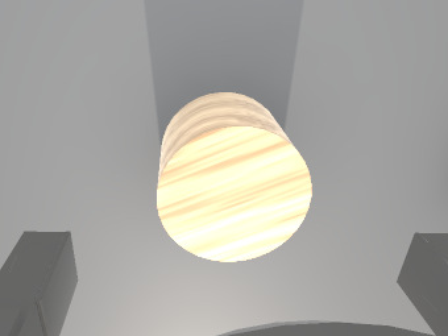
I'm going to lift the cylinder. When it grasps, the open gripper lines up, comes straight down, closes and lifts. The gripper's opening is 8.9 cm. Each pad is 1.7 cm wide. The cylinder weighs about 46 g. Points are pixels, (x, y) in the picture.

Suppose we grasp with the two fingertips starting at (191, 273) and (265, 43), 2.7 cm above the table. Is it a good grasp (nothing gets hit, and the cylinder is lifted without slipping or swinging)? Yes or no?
Yes
